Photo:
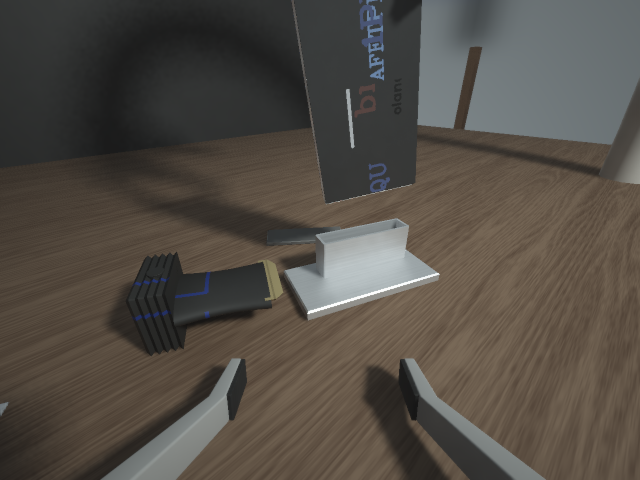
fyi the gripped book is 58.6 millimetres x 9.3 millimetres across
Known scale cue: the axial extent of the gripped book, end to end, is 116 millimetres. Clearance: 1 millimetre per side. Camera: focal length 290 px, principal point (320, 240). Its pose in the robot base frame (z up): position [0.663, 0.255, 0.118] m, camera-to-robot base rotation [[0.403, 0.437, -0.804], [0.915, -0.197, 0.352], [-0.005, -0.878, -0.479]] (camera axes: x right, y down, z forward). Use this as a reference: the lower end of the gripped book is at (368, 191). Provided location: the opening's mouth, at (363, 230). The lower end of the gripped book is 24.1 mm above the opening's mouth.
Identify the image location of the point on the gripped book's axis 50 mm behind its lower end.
(363, 108)

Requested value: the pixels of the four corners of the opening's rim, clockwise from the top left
(318, 235), (396, 219), (406, 225), (325, 243)

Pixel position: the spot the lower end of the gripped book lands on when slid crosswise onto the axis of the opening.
(366, 195)

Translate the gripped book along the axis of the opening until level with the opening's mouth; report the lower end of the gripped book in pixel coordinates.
(366, 225)

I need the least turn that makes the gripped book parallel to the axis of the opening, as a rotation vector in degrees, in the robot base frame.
[-10, -2, 0]

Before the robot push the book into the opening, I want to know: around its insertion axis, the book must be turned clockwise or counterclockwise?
Counterclockwise

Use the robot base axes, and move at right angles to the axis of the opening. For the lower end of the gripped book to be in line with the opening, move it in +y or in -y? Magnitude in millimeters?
-y, 5.3 mm

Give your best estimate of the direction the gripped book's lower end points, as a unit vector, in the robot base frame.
[-0.03, 0.17, -0.98]

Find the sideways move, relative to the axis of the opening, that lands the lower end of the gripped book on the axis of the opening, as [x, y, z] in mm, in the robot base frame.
[5.4, -5.3, 0.0]

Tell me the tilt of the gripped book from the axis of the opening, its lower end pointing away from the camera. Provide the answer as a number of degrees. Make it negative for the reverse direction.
7

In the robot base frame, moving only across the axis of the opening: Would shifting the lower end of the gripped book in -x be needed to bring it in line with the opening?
no

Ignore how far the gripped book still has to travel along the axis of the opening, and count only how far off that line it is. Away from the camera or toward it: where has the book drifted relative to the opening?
Away from it

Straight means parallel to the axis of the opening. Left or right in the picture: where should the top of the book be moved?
Right
